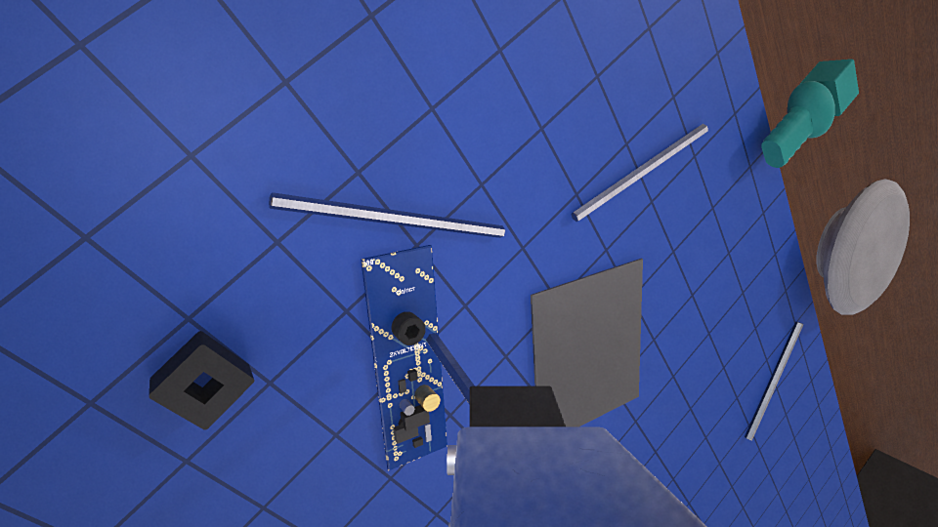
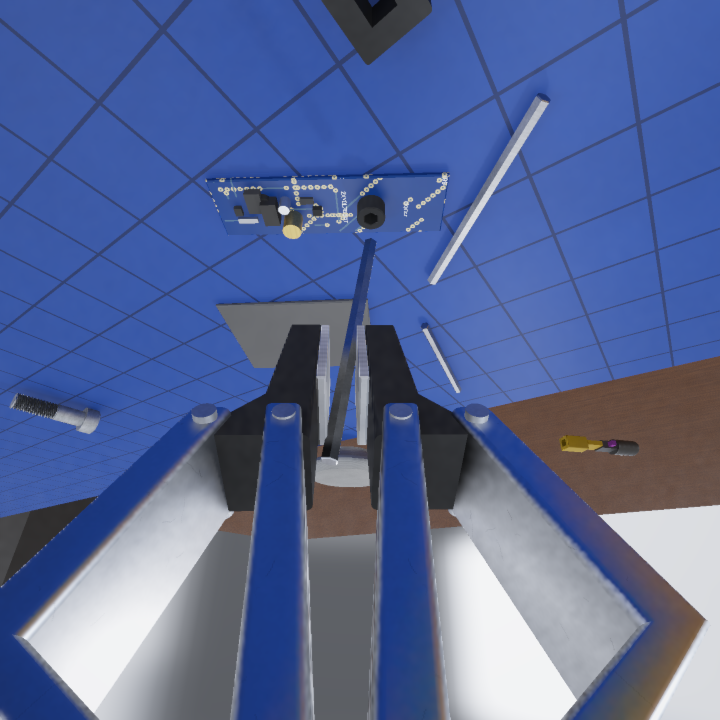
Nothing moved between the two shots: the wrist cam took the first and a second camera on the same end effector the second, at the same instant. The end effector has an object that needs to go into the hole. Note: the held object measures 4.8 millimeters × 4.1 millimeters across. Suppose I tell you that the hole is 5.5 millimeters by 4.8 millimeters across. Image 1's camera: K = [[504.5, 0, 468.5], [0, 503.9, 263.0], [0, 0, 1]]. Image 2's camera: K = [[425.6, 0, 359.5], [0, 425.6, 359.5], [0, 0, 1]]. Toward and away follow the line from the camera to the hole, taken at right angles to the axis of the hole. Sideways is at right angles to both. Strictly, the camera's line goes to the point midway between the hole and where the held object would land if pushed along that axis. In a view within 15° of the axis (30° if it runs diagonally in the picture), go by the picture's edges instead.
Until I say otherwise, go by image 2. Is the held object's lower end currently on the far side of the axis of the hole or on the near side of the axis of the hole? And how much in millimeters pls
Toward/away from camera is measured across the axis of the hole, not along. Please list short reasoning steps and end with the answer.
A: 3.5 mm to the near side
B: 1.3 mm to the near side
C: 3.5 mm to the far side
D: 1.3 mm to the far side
Image 2: tip at (370, 242), hole at (371, 219)
Image 1: tip at (432, 338), hole at (412, 332)
Let g be the gap along the axis, d the offset away from image 2's camera, and s the offset to the right in image 2
s ≈ -0.1 mm
In image 2 it looks 8.0 mm out along the axis: 0.67 g + 0.74 d = 8.0
In image 1 it looks -2.7 mm across the axis (down is positive): -0.78 d - 0.63 s = -2.7
Solving: g = 8.0 mm, d = 3.5 mm
Answer: C

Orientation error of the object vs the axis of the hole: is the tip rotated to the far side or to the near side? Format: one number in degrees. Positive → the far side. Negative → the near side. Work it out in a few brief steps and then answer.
Tip at (370, 242)
50 mm back along its center line: (349, 353)
If it were straight, that would be at (370, 363)
The difference has a component of 8.6 px to the near side
At about 1.68 px/mm, that's 8.6 / 1.68 = 5.1 mm
Its back end leans asin(5.1 / 50) = 6° that way, so its tip points to the far side
Answer: 6
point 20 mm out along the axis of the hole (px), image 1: (438, 355)
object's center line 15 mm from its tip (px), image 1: (449, 362)
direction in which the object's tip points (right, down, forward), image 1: [-0.41, -0.38, 0.83]
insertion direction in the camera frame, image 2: [0.02, -0.87, 0.50]
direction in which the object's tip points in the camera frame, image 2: [0.14, -0.81, 0.58]
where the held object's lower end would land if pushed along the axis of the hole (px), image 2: (370, 226)
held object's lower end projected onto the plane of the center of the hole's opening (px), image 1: (422, 329)

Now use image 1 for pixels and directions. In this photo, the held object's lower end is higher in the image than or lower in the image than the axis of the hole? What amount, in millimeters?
2.7 mm higher

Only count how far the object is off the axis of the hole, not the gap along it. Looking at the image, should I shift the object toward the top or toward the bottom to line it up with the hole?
Shift it toward the bottom of the image.

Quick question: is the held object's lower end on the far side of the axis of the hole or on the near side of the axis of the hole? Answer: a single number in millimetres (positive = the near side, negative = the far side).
-2.4

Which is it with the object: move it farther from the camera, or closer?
Move it closer to the camera, 2.4 mm.
